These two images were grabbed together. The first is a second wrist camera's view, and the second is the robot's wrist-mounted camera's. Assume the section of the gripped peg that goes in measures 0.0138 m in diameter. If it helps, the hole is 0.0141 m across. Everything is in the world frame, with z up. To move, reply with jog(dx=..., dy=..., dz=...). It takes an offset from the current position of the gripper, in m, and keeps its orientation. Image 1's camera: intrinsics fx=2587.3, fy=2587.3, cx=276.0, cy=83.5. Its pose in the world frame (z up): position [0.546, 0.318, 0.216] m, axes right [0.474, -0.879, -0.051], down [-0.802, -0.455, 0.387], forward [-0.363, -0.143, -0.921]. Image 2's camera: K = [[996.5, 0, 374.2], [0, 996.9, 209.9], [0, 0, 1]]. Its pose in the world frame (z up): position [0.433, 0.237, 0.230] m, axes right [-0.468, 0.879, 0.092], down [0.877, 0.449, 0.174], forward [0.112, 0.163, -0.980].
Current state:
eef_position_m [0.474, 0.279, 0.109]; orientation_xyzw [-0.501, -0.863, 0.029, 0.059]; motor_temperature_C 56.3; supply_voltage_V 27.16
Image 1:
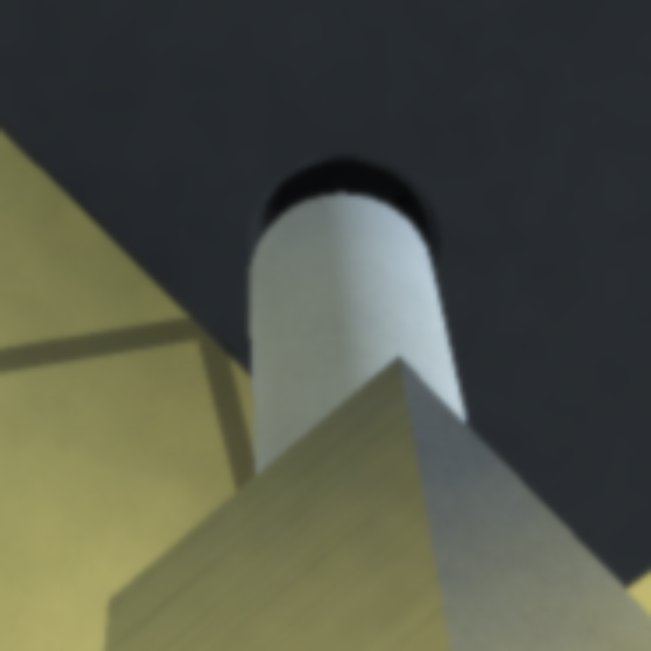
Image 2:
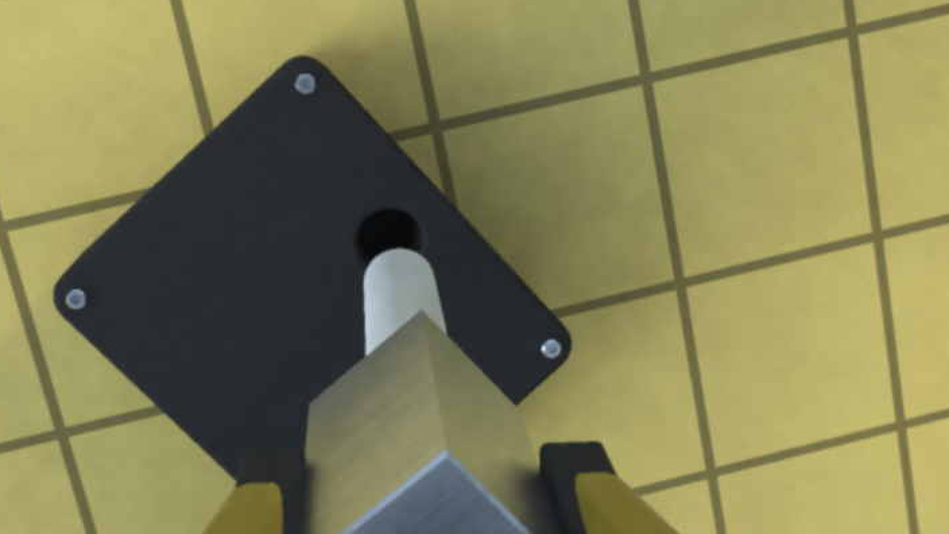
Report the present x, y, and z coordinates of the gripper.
[0.474, 0.279, 0.109]
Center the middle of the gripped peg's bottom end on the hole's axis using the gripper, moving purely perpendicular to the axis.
jog(dx=-0.004, dy=-0.002, dz=0.000)
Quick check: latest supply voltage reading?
27.16 V
